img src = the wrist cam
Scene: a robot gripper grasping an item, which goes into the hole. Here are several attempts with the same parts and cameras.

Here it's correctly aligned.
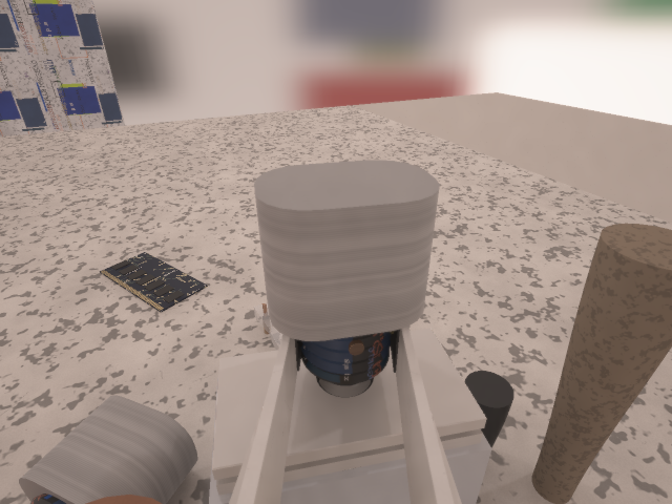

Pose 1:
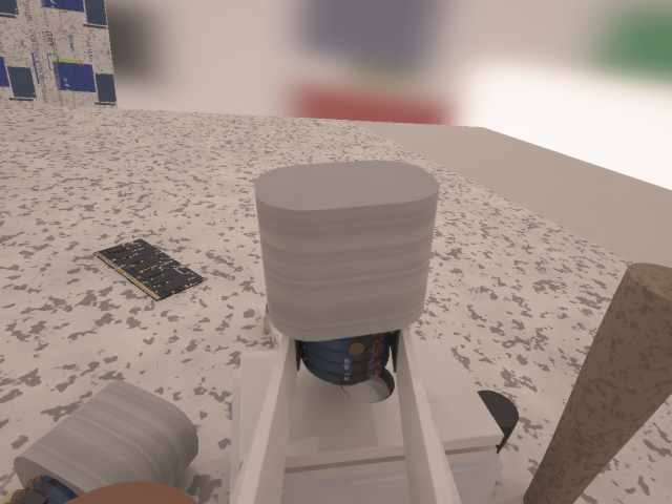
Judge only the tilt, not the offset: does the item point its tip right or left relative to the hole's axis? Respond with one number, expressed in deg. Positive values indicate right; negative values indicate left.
7

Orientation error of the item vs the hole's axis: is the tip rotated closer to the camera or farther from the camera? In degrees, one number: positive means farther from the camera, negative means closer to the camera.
3

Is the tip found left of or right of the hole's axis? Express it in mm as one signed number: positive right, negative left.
-9.7

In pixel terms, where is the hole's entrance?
[366, 379]

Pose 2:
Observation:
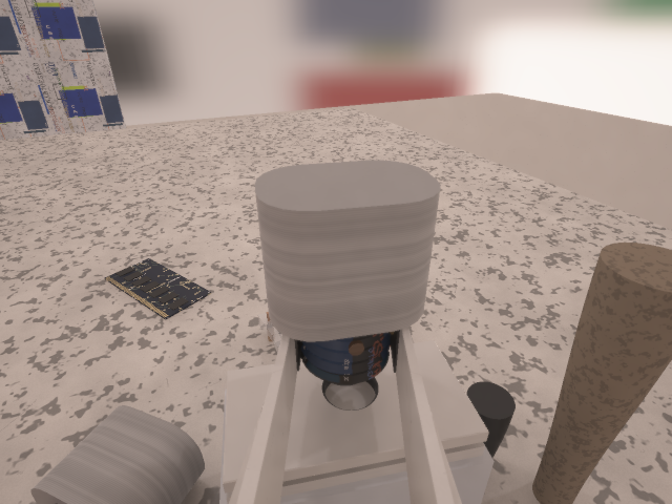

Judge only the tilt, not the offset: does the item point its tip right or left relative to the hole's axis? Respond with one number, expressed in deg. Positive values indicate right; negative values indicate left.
0

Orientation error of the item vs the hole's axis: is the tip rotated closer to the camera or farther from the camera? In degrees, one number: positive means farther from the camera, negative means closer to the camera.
0

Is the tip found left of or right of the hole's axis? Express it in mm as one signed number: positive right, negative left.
-2.4

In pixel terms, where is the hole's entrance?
[350, 386]

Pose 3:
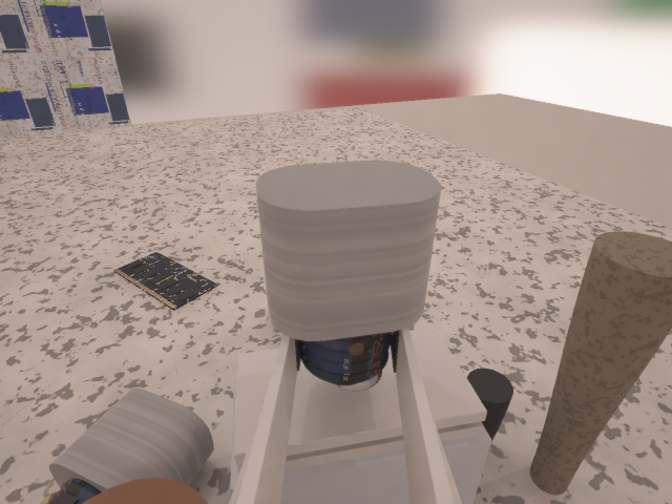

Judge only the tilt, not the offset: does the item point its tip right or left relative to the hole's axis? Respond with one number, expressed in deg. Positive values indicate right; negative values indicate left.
0

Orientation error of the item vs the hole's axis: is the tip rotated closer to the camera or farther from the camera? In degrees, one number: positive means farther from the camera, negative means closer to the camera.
0

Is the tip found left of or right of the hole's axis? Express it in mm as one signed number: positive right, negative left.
-4.5

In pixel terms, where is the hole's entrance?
[354, 369]

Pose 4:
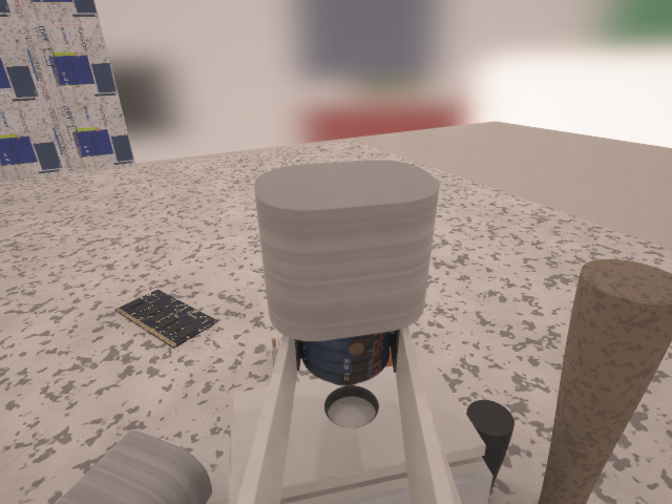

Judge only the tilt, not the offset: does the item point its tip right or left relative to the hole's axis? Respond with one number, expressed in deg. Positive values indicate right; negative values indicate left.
-2

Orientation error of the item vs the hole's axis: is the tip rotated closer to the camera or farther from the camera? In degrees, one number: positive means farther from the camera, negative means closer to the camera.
4

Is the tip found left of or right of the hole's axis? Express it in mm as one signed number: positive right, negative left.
-2.3

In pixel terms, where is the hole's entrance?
[351, 405]

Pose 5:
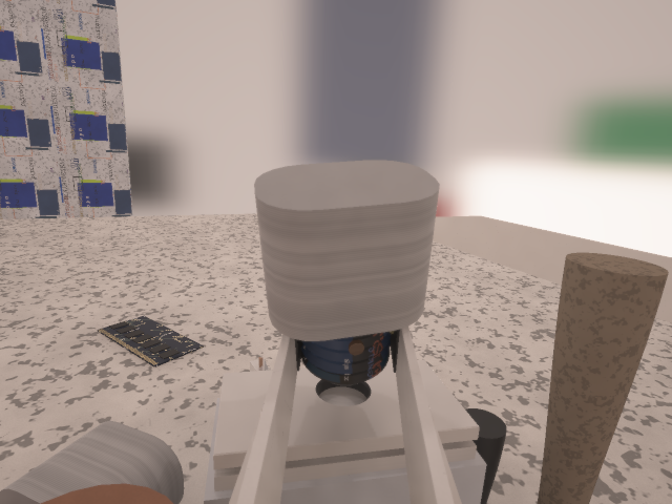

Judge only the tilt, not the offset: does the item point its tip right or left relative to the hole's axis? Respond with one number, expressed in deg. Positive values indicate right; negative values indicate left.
2

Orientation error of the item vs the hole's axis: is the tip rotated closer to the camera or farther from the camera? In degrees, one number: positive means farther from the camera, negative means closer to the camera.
16

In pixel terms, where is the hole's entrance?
[343, 389]

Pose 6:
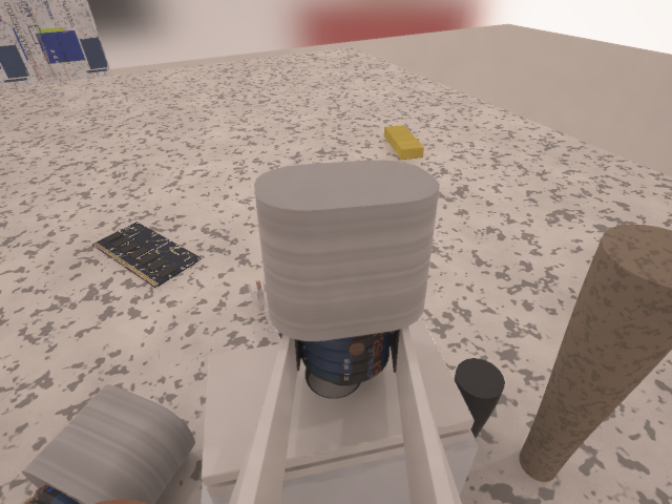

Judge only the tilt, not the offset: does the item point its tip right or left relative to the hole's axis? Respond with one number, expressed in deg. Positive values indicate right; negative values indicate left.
-1

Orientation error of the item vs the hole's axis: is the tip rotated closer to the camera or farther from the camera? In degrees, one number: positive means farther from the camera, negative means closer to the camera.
-8

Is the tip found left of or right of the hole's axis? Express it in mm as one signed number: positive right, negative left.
4.5

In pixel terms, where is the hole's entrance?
[334, 372]
